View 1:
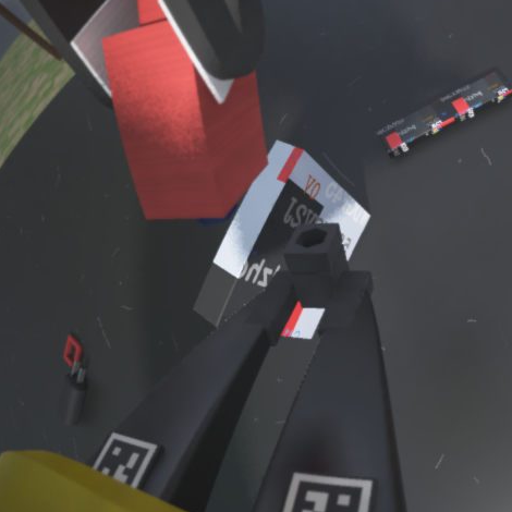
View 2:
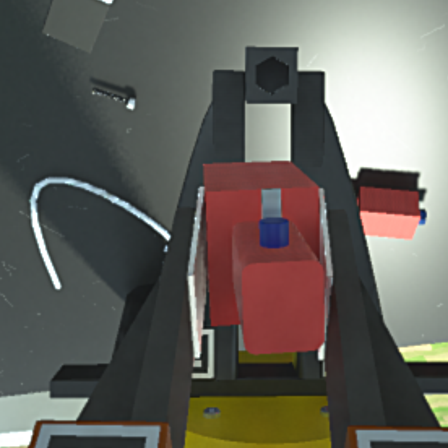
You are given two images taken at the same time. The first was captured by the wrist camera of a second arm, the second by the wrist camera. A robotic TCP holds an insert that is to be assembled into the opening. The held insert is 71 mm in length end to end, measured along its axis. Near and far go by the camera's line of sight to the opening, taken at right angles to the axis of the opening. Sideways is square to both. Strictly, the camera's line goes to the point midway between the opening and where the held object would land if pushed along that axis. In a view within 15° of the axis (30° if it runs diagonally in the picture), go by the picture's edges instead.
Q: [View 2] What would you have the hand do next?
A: Tilt the insert's rear end 3° left and 3° down in the image, pivoting on its leading end. Twist it 2° clockwise, as seen from its rear end. Shift the insert 8.3 mm right and 31.8 mm up in the image. Then push it straight in.
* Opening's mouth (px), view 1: [311, 237]
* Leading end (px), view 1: [216, 214]
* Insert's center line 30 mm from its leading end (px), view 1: [188, 86]
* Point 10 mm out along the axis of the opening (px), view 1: [304, 210]
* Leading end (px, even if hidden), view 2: [246, 208]
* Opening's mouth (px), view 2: [272, 75]
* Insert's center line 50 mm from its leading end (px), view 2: [267, 265]
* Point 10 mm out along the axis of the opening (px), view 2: [274, 77]
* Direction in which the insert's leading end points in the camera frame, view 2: [-0.09, -0.14, 0.99]
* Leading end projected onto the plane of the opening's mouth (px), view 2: [243, 184]
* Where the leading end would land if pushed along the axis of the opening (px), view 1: [253, 307]
